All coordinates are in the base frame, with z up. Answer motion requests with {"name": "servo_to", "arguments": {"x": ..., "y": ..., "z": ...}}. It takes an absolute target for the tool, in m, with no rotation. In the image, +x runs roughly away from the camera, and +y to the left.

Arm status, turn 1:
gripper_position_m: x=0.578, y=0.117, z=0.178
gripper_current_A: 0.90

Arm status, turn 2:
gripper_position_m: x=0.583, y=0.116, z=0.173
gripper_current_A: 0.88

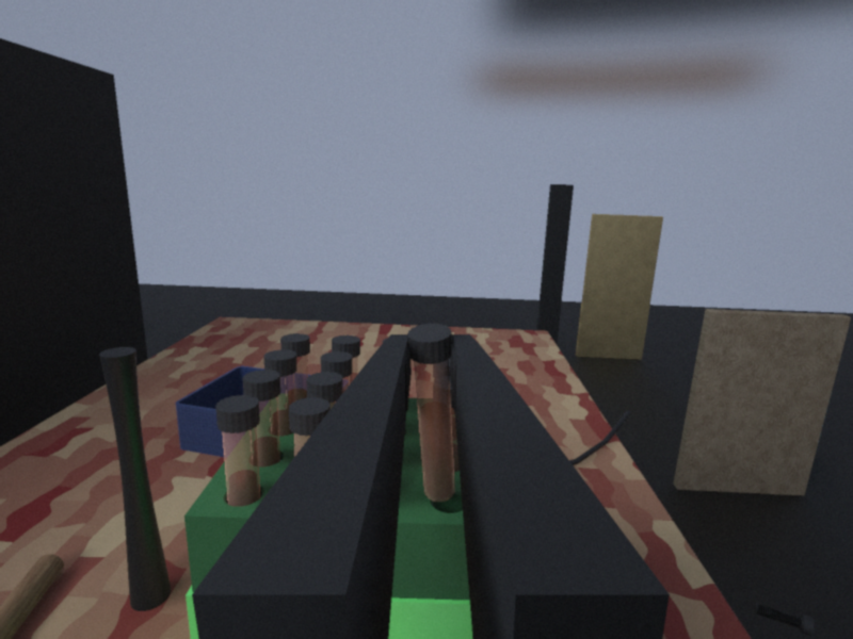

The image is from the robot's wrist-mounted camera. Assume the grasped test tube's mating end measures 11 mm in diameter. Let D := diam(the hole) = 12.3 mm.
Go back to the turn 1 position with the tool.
{"name": "servo_to", "arguments": {"x": 0.578, "y": 0.117, "z": 0.178}}

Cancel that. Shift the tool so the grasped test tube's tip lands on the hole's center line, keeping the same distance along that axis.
{"name": "servo_to", "arguments": {"x": 0.582, "y": 0.113, "z": 0.173}}
